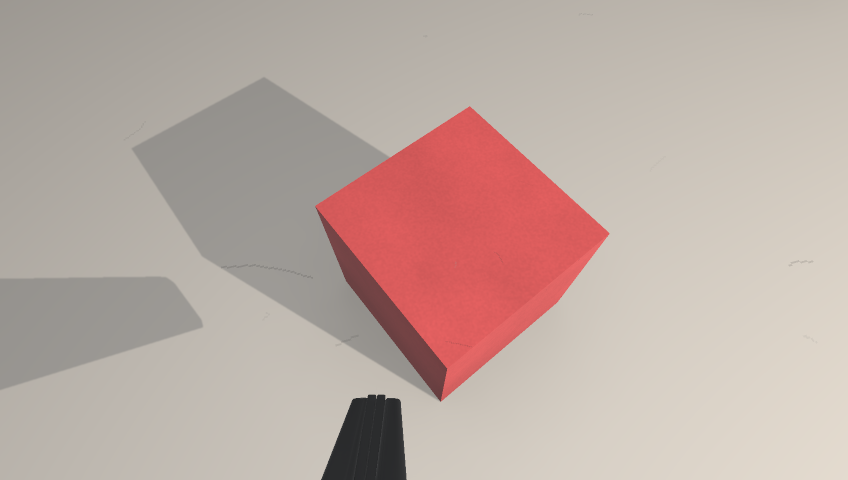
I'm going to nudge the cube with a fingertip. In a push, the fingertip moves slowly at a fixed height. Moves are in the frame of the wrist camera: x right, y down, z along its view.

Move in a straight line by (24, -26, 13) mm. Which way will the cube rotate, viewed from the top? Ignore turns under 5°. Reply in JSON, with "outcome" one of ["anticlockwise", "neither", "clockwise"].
{"outcome": "anticlockwise"}

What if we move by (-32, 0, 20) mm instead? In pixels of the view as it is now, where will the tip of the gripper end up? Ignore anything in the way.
(267, 387)

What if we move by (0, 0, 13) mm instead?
(382, 396)

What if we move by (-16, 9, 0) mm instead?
(307, 453)

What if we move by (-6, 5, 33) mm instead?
(369, 389)

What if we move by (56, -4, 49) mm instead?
(559, 347)
